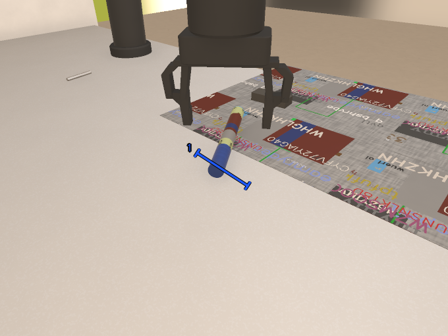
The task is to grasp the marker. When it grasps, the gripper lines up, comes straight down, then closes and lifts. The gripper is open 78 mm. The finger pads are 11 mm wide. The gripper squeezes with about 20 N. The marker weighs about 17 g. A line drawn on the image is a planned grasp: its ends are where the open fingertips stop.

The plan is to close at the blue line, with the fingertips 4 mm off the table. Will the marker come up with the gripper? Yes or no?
Yes
